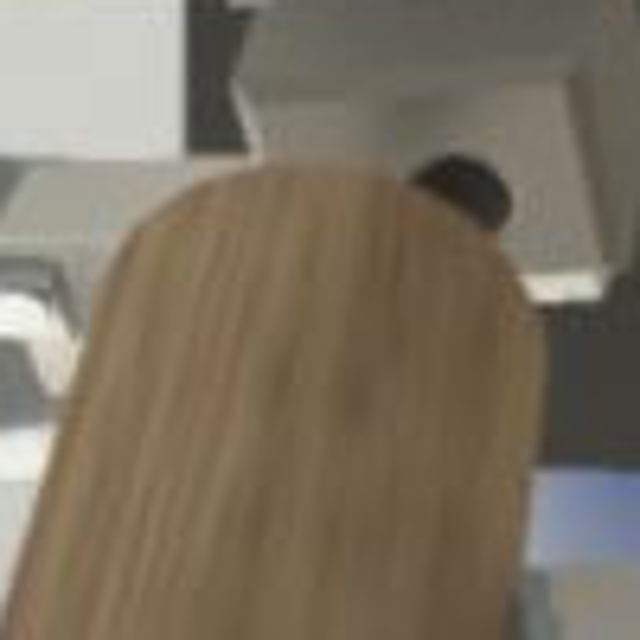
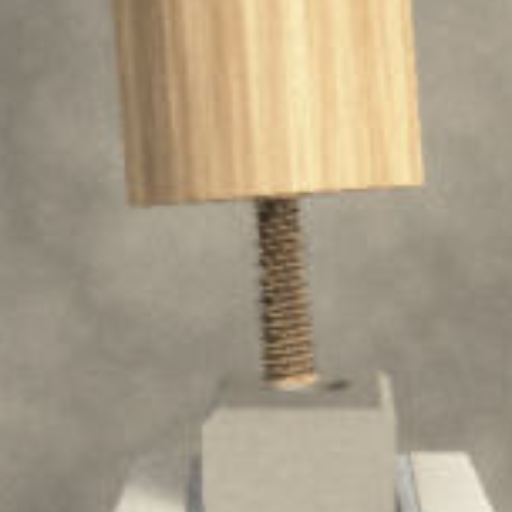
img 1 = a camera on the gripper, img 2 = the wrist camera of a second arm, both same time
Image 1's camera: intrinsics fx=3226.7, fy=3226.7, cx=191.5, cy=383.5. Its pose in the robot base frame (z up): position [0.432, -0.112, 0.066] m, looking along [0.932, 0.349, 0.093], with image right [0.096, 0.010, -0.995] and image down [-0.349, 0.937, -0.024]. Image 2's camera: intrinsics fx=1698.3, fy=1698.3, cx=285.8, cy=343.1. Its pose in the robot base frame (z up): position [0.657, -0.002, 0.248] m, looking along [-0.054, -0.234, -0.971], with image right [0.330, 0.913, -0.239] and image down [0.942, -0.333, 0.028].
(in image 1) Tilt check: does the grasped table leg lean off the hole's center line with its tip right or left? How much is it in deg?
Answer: Left, 3 deg

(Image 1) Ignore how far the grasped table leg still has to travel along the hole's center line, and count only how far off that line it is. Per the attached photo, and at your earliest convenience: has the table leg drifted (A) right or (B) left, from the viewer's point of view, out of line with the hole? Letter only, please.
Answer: B

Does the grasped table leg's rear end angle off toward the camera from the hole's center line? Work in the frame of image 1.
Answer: Yes
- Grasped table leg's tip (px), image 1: (350, 196)
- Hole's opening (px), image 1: (460, 199)
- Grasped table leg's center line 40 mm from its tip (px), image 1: (276, 553)
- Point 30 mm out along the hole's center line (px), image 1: (387, 487)
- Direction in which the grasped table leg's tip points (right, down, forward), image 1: [0.15, -0.59, 0.79]
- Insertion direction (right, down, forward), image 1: [0.22, -0.66, 0.72]
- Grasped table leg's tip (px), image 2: (289, 381)
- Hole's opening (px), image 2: (312, 384)
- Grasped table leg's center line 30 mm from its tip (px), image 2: (267, 90)
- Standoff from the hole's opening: 2 mm
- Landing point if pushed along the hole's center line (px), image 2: (289, 397)
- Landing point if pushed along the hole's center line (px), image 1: (354, 181)

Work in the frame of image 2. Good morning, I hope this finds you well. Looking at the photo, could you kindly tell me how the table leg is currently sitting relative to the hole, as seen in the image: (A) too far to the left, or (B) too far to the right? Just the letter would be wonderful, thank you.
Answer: A
